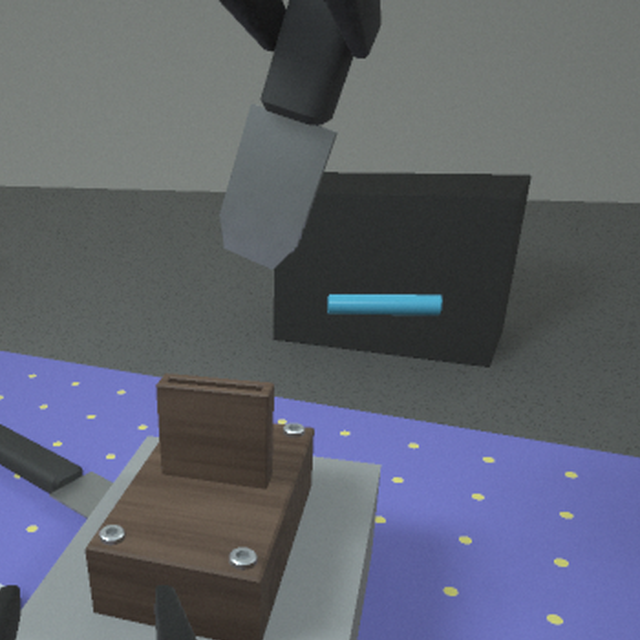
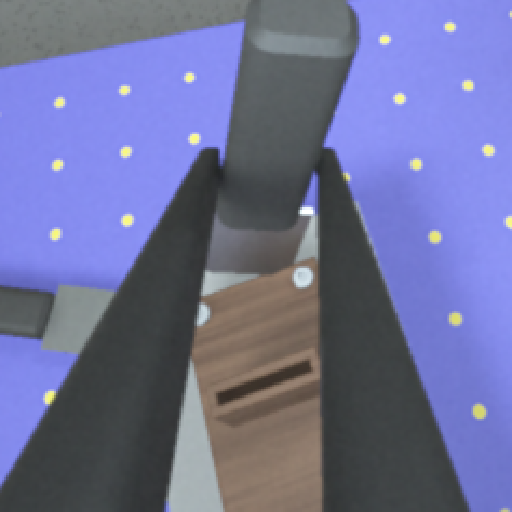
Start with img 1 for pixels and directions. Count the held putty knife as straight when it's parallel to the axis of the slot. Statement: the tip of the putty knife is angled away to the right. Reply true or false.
false
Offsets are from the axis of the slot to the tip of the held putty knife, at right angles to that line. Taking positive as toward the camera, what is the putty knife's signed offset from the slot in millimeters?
-18.9 mm
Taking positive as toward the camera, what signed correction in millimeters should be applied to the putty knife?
+18.9 mm
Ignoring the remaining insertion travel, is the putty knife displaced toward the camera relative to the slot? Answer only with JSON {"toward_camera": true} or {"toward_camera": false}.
{"toward_camera": false}
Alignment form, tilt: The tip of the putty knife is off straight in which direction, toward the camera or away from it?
The tip is off straight by 2° away from the camera.
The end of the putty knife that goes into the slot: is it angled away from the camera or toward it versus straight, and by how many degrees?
Away from the camera, 2°
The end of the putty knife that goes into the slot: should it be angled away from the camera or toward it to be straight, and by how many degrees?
Toward the camera, 2°
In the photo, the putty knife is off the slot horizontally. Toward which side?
The right side
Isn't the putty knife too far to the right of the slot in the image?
Yes
